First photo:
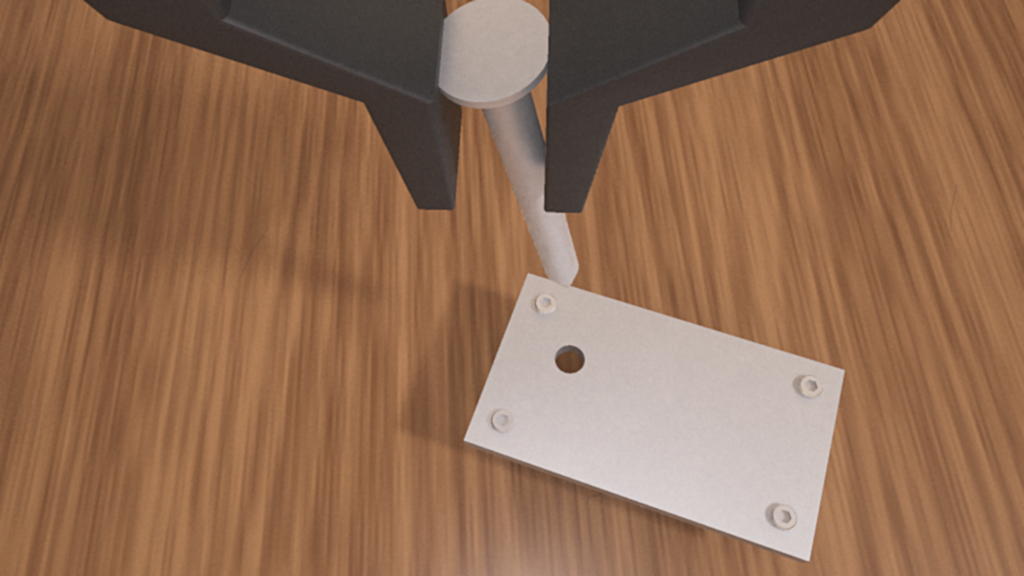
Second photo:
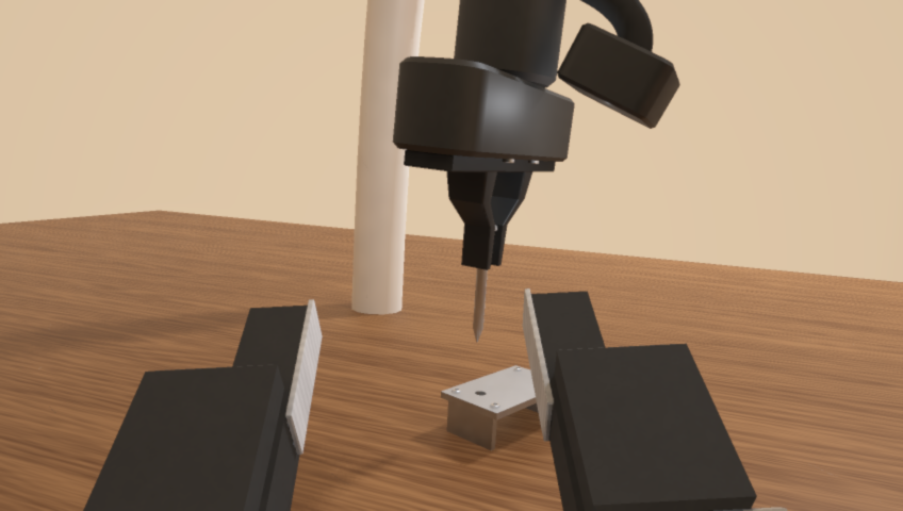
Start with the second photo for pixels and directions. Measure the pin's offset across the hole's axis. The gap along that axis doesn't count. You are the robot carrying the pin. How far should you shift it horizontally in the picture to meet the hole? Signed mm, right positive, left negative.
+3 mm
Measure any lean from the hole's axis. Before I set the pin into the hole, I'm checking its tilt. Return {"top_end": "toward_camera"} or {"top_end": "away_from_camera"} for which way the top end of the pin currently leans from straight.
{"top_end": "toward_camera"}
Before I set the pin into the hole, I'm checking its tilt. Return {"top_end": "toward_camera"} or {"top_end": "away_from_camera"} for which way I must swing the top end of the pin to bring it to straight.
{"top_end": "away_from_camera"}
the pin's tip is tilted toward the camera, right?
no
